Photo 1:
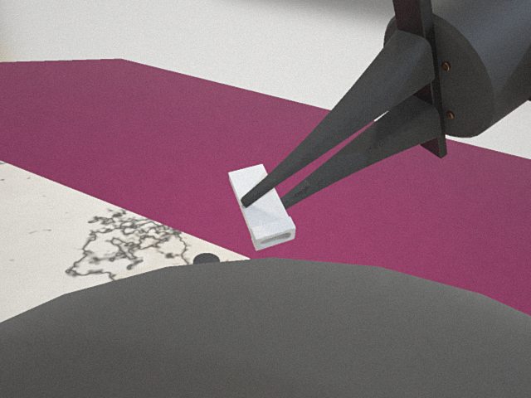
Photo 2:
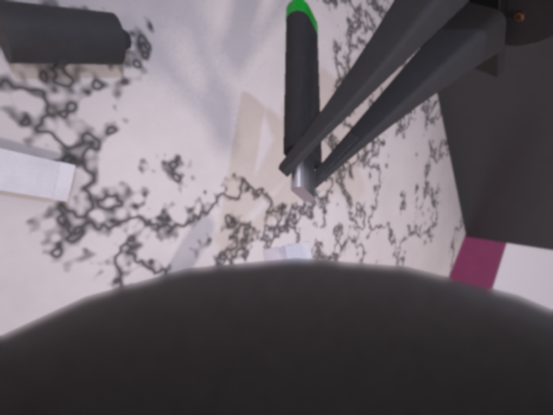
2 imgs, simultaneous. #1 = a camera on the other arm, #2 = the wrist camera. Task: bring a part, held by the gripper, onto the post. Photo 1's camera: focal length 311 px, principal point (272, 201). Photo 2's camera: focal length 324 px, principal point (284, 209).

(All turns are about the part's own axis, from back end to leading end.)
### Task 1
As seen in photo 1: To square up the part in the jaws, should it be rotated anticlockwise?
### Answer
Yes
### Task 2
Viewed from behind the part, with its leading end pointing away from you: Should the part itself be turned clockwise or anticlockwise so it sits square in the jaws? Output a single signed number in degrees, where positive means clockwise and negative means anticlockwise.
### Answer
27
